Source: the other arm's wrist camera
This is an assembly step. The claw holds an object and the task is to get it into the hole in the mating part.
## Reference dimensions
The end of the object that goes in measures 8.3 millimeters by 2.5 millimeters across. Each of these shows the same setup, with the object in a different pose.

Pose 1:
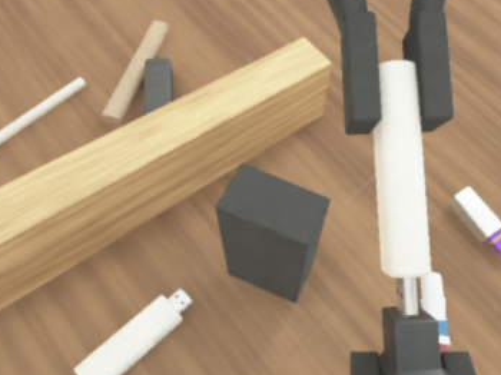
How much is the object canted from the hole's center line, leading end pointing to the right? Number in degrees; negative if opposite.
0

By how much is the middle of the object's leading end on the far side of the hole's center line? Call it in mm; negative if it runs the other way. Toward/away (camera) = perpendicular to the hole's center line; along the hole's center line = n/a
0

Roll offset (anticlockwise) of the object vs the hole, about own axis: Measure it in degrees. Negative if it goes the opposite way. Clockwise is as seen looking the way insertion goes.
0

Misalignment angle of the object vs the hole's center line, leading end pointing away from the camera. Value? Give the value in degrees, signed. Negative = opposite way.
0
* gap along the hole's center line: 0 mm

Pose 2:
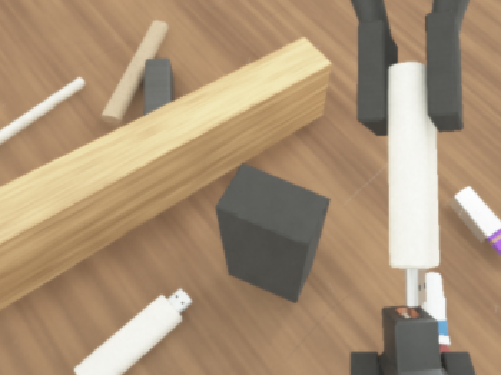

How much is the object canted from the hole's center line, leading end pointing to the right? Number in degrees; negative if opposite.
-3

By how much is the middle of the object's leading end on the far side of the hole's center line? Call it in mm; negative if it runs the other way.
2

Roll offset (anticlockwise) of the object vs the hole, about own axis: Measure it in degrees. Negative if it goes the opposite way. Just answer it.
-28

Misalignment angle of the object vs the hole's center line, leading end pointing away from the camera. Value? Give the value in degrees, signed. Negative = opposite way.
-3
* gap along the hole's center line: 1 mm

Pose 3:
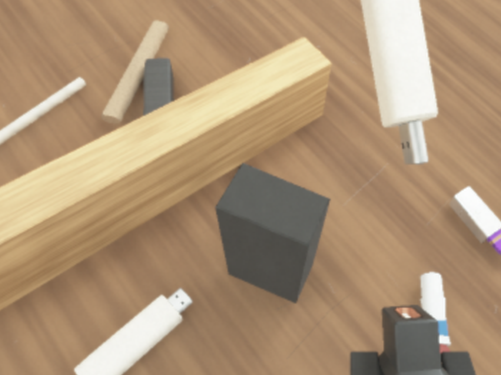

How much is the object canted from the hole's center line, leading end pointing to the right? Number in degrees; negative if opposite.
6

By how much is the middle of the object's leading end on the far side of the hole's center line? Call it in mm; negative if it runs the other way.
-11

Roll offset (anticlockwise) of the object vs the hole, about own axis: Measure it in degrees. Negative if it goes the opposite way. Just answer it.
0

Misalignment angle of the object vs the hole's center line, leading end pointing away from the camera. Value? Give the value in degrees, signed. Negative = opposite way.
8
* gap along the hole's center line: 26 mm

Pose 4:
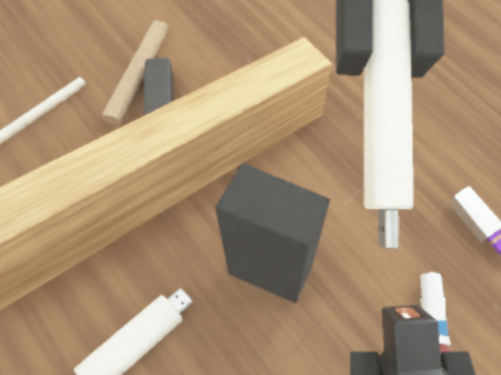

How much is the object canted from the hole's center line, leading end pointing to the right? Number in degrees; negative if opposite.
-3

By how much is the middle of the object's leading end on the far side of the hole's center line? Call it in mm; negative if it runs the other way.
-1

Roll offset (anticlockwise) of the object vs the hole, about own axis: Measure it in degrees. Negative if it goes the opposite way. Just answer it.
2
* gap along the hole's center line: 12 mm

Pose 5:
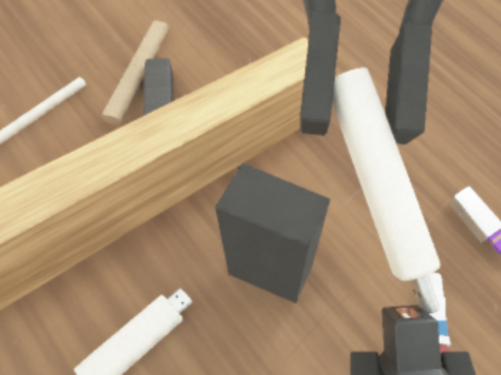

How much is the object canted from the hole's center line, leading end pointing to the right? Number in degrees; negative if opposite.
16

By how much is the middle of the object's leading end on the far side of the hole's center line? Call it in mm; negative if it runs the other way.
1

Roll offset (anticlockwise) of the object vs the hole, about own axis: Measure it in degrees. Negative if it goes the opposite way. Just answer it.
0

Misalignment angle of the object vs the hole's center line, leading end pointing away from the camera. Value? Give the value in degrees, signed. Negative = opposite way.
3
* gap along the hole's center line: 0 mm

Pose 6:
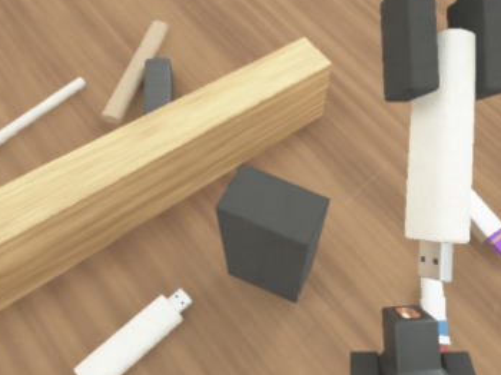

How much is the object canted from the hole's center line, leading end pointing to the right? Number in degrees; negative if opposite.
-7

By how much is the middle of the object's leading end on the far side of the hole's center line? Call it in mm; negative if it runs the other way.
0

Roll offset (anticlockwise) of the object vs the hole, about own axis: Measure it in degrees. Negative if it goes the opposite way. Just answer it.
22

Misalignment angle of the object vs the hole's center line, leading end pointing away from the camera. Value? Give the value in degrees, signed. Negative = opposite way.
-2
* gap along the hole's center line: 6 mm

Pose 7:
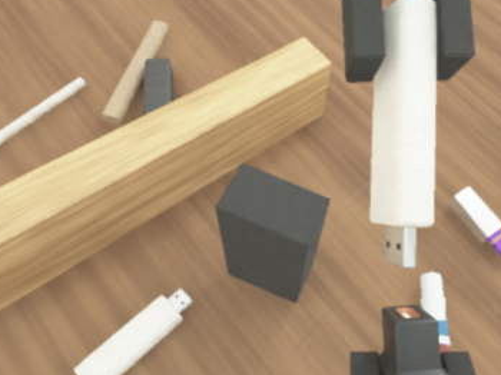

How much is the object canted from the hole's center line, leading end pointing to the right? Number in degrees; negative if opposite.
-5

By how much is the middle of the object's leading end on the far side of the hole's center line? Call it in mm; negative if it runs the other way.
-6

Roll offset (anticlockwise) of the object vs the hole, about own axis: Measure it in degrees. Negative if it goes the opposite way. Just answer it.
18

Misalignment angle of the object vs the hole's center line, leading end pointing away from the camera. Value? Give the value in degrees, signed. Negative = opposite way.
1
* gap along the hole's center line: 9 mm

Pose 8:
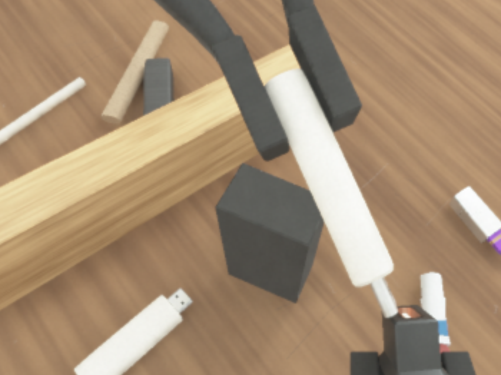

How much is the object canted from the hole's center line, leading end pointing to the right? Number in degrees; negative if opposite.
22

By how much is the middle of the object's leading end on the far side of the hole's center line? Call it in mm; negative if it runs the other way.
-3

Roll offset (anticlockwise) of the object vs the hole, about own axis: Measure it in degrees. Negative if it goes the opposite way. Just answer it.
-9

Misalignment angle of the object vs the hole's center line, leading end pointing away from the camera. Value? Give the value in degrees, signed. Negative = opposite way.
4
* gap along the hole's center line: 1 mm
